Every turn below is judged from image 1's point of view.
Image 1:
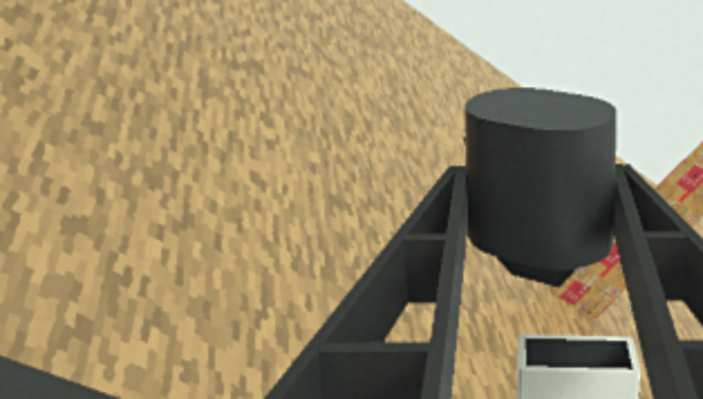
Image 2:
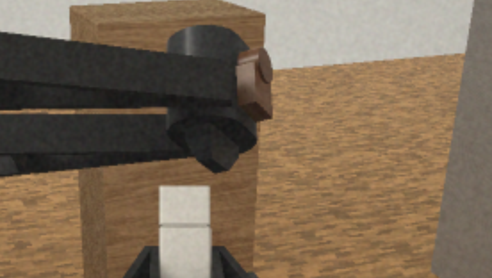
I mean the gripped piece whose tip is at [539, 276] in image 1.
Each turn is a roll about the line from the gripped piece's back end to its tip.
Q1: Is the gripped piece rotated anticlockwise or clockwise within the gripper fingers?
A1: Clockwise
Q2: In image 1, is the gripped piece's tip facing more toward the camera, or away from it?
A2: Away
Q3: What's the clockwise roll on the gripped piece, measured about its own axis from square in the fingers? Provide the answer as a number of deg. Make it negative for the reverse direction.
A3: 29.4
